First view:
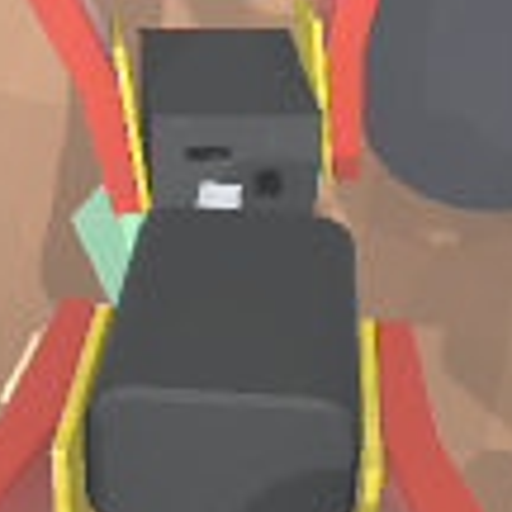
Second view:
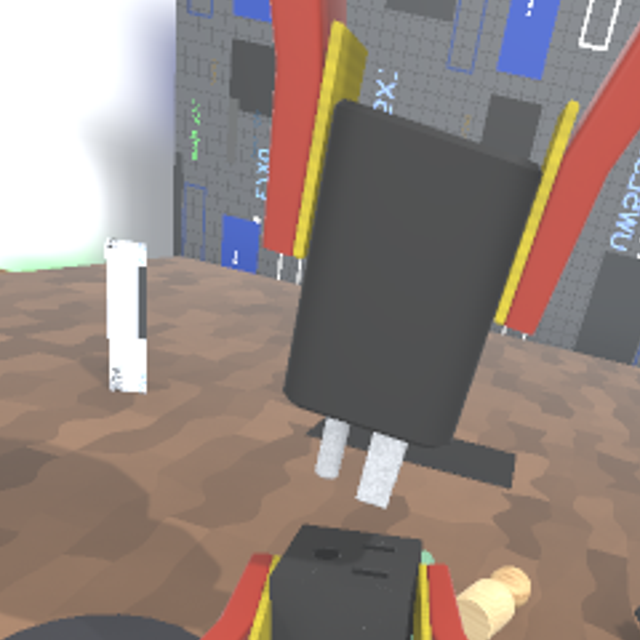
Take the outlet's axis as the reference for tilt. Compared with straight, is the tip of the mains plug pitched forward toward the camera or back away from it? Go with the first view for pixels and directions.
The tip is pitched back away from the camera.

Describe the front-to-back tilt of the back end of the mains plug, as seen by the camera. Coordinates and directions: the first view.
Leaning toward the camera

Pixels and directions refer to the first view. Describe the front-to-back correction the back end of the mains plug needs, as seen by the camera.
Leaning away from the camera

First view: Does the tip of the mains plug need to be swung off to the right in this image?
No.

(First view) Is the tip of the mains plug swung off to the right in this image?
Yes.

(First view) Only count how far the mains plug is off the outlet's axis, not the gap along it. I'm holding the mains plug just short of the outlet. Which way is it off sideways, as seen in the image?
Right.

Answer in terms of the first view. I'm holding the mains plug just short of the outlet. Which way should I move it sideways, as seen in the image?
Left.

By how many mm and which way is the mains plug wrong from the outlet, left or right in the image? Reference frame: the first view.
1 mm right

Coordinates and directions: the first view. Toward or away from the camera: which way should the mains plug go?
Away from the camera

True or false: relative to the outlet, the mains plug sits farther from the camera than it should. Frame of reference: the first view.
False

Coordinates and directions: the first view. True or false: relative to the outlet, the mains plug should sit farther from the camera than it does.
True
